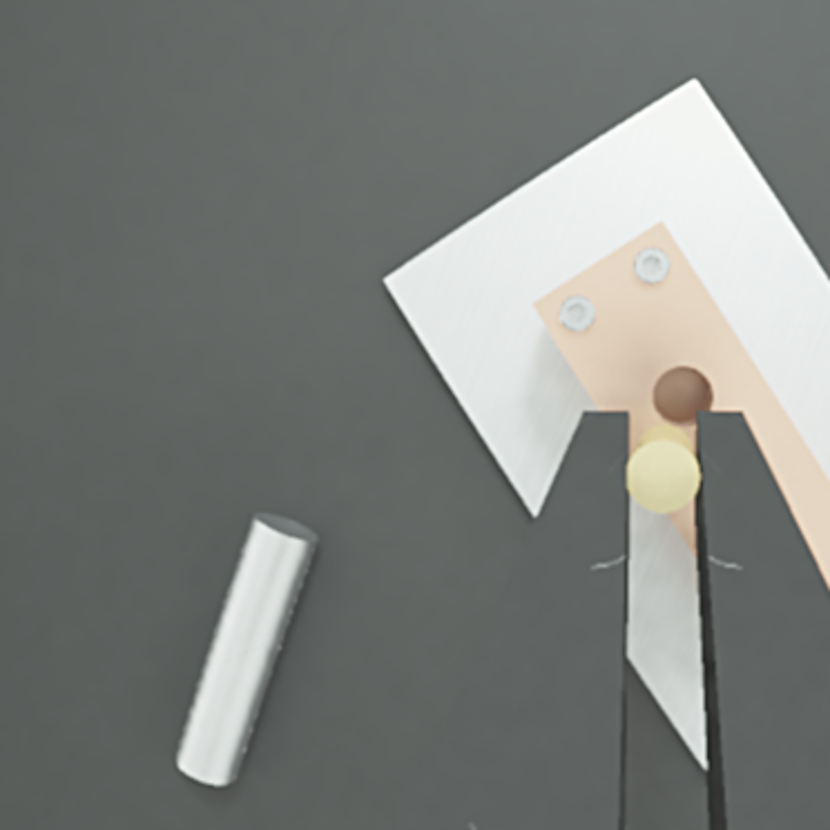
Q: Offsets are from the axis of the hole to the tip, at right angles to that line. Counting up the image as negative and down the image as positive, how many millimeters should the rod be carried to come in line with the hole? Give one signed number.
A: -9.0 mm
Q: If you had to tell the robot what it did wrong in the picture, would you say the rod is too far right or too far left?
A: I'd say it's too far left.
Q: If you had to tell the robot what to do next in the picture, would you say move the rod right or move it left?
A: I'd say move it right.
